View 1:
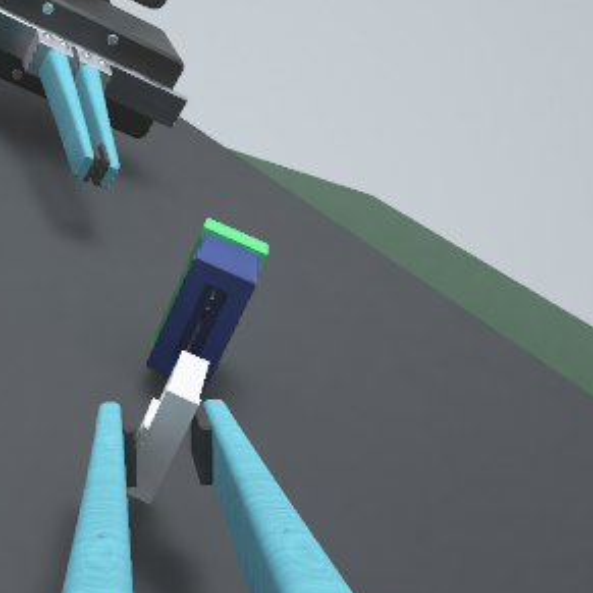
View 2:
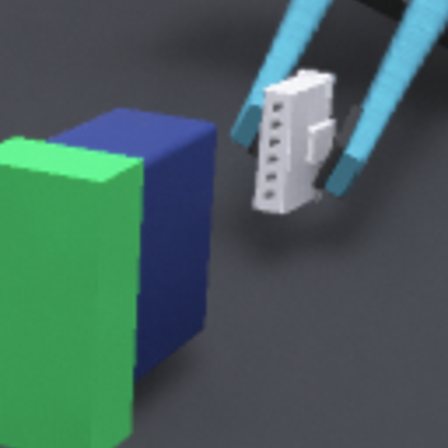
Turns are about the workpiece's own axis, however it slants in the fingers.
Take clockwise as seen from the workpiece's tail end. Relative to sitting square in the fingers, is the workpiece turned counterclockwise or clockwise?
clockwise
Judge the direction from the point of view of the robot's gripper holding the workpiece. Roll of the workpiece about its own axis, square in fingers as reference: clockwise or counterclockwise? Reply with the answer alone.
clockwise
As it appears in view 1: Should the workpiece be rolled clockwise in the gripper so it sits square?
no
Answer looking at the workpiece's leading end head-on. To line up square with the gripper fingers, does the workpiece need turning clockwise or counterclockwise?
clockwise
